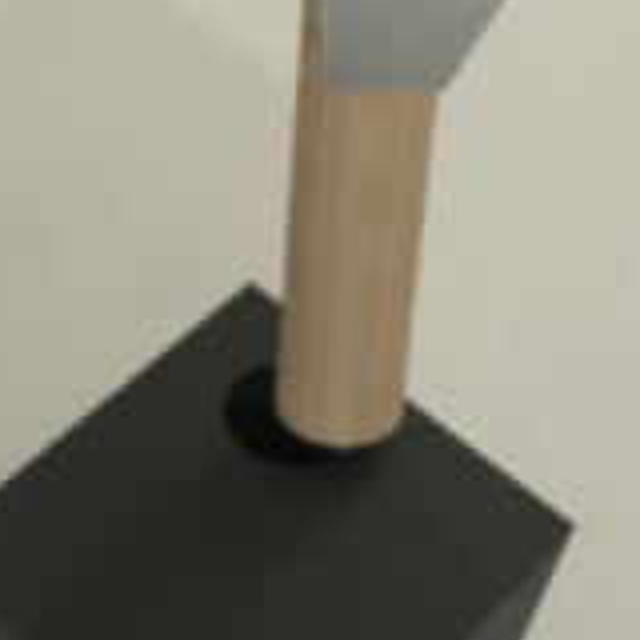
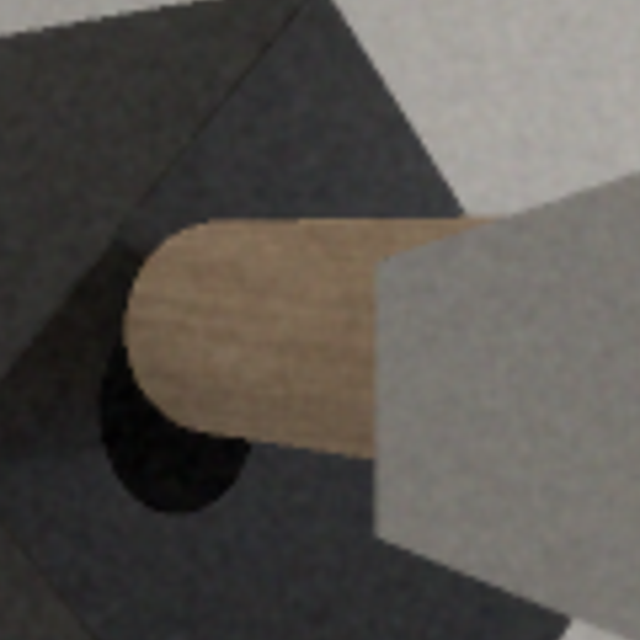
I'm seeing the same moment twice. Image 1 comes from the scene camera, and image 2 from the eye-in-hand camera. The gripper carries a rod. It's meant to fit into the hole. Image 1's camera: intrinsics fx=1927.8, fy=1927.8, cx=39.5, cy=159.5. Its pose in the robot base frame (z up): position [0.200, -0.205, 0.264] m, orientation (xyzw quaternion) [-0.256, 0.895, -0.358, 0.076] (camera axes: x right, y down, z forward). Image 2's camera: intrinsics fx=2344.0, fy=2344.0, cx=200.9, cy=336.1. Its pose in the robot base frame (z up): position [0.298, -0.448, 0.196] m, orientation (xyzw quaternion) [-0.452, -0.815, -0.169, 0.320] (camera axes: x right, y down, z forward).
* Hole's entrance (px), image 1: [286, 415]
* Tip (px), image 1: [337, 416]
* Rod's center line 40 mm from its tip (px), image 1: [362, 144]
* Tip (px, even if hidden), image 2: [209, 326]
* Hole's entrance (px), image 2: [180, 408]
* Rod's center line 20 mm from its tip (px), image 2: [344, 336]
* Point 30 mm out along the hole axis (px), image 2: [486, 412]
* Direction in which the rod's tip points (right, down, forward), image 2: [-0.45, -0.04, 0.89]
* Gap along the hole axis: 1.7 mm
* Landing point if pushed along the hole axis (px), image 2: [193, 327]
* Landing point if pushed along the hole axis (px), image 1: [335, 424]

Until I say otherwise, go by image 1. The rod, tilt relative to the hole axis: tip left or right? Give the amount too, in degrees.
Right, 8°

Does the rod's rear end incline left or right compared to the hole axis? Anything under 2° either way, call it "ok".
Left

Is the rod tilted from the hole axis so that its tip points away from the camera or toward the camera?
Toward

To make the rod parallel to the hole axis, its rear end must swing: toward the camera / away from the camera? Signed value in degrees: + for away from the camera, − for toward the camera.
-14

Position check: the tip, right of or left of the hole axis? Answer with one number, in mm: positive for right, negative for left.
6.2

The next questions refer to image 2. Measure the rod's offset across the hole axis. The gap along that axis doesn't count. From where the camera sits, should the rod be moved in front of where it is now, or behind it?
in front

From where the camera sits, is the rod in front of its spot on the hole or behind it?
behind
